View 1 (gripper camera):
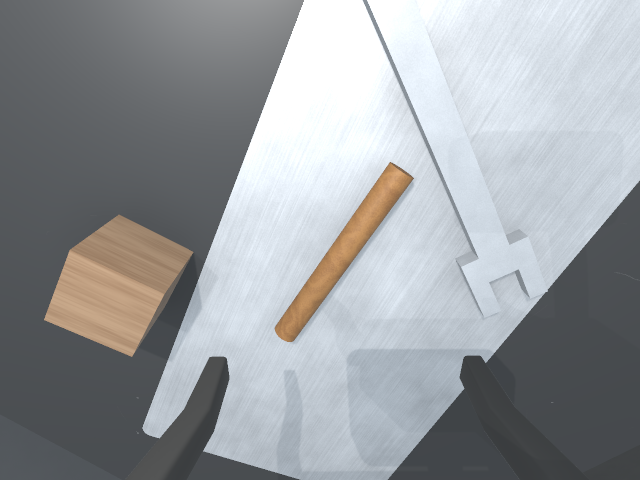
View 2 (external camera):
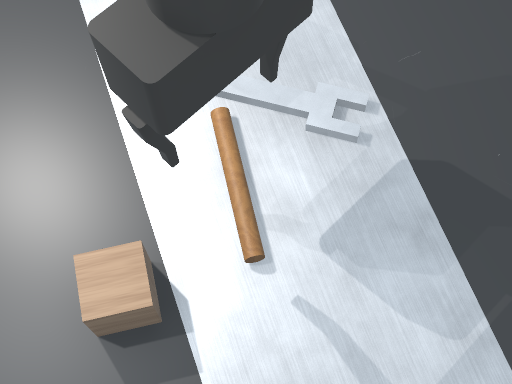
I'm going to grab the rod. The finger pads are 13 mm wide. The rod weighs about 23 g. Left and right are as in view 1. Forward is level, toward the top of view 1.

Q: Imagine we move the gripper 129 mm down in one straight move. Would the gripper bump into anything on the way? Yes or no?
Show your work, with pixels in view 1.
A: Path of the gripper's tip: (344, 368) to (333, 238)
Height above the table: 121 mm to -8 mm
After 122 mm, a finger hits the table at (402, 234).
Answer: Yes

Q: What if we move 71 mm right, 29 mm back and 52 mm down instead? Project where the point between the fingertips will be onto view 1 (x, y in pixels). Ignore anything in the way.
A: (463, 340)

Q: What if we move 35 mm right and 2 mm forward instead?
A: (430, 364)

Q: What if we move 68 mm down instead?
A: (337, 282)

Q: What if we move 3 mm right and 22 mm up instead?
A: (357, 414)

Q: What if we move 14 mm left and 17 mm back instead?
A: (312, 397)

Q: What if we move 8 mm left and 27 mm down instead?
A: (325, 326)

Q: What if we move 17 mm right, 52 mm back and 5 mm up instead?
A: (379, 463)
